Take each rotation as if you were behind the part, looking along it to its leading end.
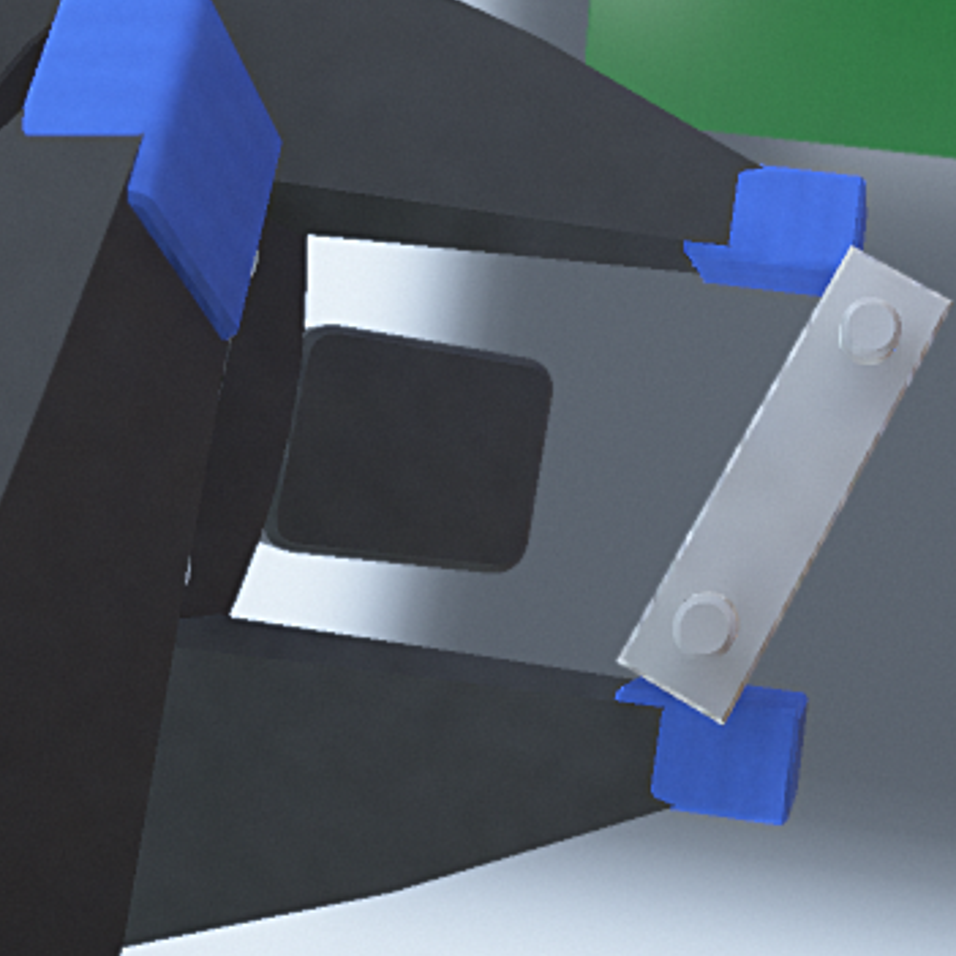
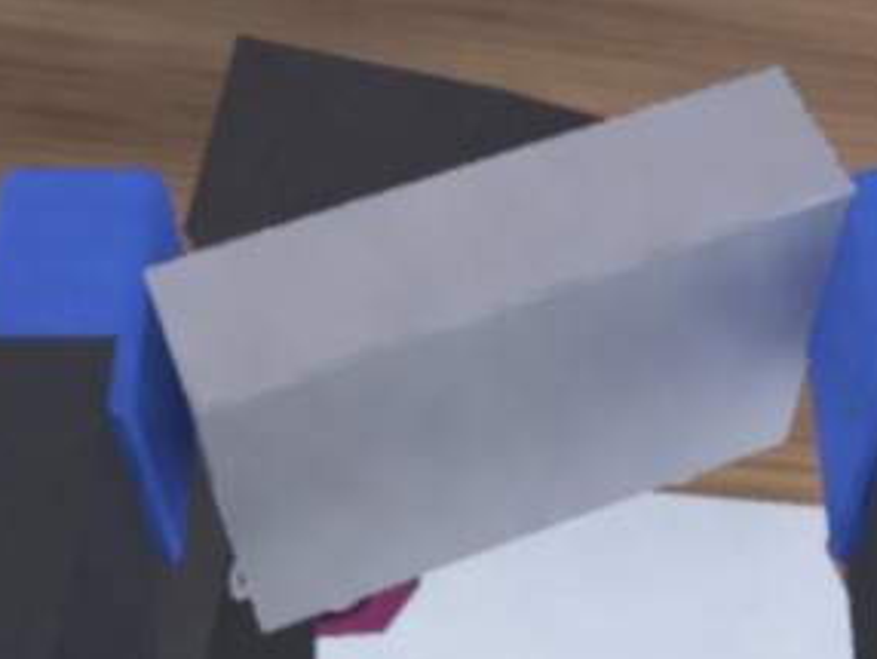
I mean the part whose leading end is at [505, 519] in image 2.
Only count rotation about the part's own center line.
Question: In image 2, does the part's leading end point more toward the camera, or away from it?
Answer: Away
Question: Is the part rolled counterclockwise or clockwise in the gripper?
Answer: Counterclockwise
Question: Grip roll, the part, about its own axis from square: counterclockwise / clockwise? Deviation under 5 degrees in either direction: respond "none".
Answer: Counterclockwise
